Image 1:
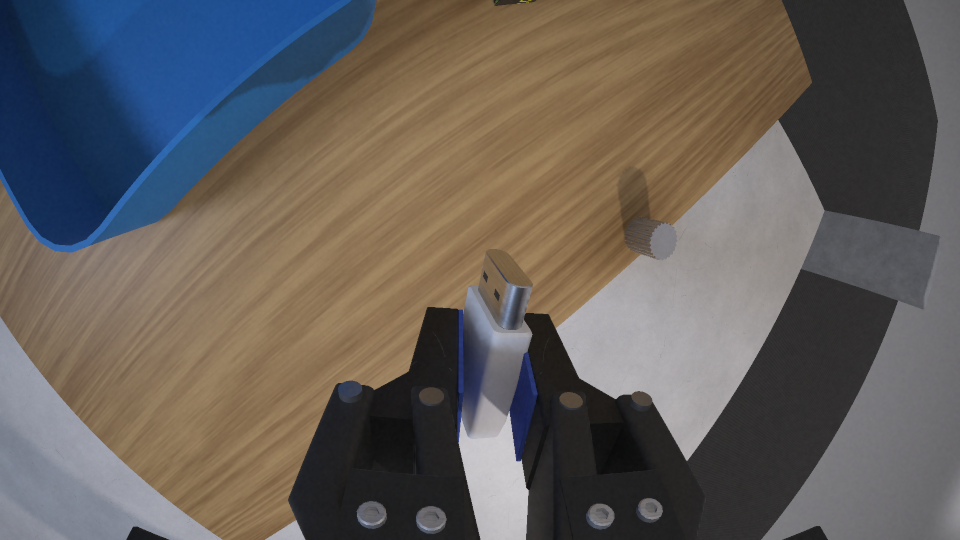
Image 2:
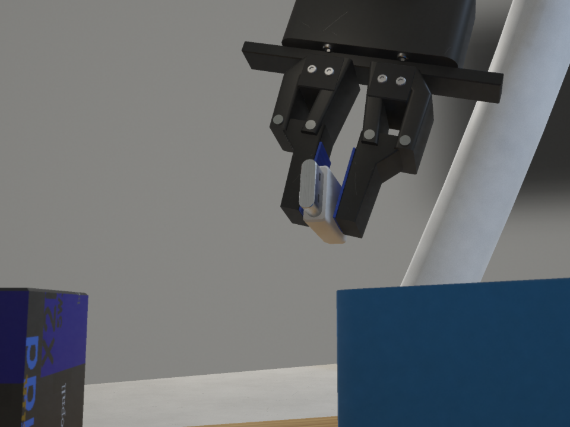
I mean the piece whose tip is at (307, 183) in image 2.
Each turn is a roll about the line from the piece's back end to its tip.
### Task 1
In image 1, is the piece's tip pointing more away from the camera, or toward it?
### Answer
toward
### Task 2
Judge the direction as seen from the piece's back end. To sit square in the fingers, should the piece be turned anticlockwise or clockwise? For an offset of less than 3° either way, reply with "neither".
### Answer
anticlockwise
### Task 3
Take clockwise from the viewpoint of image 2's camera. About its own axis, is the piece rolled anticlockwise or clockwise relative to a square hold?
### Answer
anticlockwise
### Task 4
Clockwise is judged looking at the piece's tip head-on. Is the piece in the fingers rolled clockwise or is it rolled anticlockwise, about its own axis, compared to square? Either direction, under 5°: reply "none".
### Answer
anticlockwise
